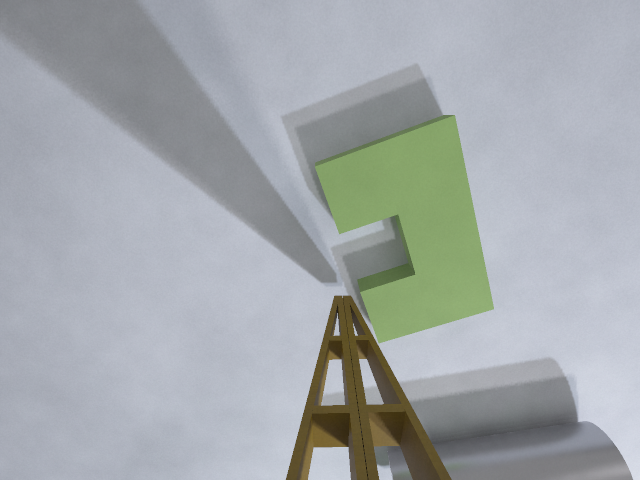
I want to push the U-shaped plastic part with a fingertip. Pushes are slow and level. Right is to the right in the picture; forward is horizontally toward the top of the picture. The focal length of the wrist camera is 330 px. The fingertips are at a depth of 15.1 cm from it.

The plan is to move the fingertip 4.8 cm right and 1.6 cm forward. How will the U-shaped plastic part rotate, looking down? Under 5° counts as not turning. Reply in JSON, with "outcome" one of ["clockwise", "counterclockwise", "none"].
{"outcome": "counterclockwise"}

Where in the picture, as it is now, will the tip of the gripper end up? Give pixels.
(452, 267)

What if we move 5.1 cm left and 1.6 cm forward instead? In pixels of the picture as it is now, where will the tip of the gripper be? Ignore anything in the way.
(226, 267)

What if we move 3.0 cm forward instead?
(344, 236)

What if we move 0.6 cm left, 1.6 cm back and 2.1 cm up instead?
(330, 359)
